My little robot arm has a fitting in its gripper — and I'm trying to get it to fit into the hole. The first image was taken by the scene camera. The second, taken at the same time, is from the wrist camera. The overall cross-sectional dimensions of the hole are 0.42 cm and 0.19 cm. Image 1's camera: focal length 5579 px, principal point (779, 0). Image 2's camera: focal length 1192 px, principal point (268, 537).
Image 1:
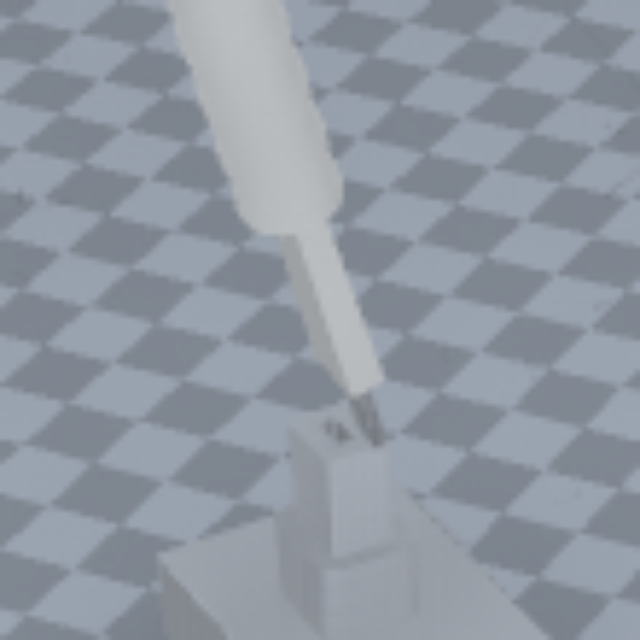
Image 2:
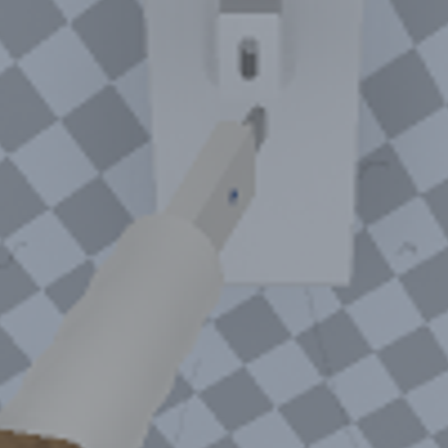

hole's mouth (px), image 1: (336, 431)
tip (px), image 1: (375, 441)
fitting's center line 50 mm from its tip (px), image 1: (236, 40)
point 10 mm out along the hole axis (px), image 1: (328, 339)
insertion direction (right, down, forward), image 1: [0.03, 0.88, 0.47]
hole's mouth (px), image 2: (249, 58)
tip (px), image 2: (262, 117)
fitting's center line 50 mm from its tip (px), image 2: (92, 396)
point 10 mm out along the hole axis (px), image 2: (247, 87)
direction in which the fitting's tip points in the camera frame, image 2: [0.25, -0.67, 0.70]
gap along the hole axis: 0.001 m
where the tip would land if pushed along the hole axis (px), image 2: (262, 113)
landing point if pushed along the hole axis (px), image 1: (376, 454)
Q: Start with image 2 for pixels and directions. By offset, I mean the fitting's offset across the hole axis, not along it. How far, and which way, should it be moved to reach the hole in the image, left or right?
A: 2 mm left
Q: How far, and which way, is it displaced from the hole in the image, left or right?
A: 2 mm right
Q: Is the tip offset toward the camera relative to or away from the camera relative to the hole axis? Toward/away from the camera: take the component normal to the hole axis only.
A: away
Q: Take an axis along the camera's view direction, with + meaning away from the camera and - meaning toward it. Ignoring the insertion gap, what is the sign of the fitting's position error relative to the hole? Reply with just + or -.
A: +
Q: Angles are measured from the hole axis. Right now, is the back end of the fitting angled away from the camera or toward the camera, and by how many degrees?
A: Away from the camera, 7 degrees
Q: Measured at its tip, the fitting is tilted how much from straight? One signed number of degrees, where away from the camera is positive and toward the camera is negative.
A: -7°
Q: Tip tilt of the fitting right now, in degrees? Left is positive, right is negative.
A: -14°
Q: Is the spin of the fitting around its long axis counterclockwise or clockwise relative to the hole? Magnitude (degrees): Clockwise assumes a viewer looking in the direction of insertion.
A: Can't tell exactly from this view: somewhere between 18 degrees clockwise and 10 degrees counterclockwise. A closer look or another angle would help.
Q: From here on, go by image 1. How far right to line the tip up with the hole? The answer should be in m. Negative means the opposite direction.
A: -0.003
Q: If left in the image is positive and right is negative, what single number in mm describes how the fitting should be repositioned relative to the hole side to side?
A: +3 mm
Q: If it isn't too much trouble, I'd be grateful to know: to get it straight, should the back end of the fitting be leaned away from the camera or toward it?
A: Away
